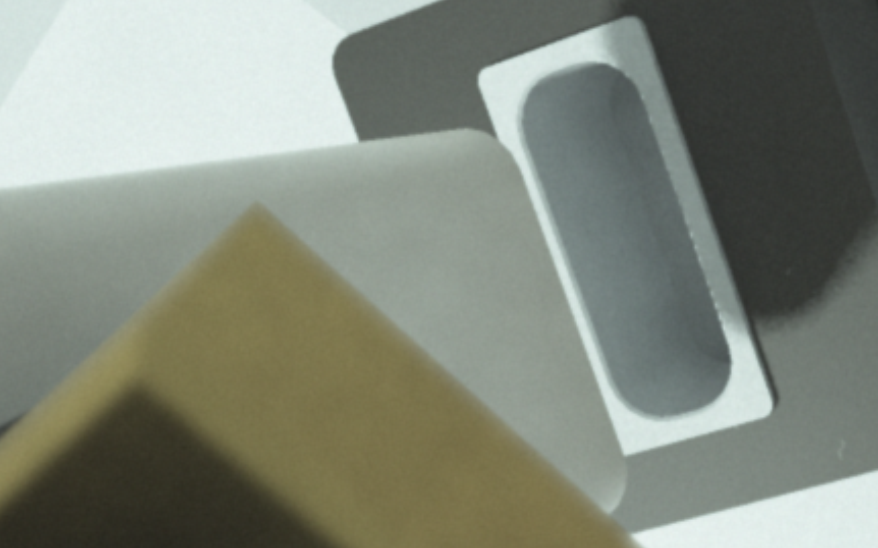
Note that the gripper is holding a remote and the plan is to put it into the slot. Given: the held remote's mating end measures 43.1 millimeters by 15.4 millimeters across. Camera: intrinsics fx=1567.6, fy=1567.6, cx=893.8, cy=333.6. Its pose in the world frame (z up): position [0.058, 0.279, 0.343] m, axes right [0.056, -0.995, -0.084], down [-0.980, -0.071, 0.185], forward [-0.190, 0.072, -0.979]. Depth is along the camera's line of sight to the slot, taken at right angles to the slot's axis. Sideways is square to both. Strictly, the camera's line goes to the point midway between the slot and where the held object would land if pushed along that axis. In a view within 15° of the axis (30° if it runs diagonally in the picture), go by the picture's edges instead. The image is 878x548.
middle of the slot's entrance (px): (625, 243)
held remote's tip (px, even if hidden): (511, 333)
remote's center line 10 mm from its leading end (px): (463, 352)
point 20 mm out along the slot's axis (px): (554, 275)
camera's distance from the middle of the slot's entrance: 19.1 cm
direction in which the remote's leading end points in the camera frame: [0.23, -0.19, 0.95]
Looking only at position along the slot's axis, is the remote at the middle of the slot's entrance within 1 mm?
no
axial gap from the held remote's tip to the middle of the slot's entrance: 27 mm
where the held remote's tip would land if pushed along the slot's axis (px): (614, 282)
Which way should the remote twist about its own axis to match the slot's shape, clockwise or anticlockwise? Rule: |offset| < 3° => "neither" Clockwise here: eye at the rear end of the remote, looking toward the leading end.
neither
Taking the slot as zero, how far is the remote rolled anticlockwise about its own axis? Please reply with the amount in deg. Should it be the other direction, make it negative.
1.0
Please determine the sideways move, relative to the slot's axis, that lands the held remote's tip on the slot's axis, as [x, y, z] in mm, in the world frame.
[4.9, -1.4, 0.5]
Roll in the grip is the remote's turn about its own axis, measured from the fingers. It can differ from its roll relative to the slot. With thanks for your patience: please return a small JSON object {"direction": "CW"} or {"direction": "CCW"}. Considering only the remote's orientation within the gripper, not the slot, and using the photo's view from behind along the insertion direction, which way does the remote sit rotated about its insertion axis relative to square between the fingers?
{"direction": "CW"}
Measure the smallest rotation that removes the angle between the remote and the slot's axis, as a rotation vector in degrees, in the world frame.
[1, -2, 0]
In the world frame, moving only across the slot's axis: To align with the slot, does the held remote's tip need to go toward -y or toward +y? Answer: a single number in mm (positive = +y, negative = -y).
-1
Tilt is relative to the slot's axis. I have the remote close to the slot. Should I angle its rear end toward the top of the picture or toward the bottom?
Bottom
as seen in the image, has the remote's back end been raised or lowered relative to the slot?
it's been raised.
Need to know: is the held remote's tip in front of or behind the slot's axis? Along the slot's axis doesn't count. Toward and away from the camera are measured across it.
behind
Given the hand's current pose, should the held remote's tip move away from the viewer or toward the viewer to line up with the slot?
toward
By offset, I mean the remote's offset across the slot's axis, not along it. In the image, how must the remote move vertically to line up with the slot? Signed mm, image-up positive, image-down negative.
+4 mm
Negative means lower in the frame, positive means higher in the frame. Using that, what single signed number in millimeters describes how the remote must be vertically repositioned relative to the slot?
+4 mm
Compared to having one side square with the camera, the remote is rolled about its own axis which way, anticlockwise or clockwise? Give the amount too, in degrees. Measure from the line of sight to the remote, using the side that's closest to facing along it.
3.3° clockwise
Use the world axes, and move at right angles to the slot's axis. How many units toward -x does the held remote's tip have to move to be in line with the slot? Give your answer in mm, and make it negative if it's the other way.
-5
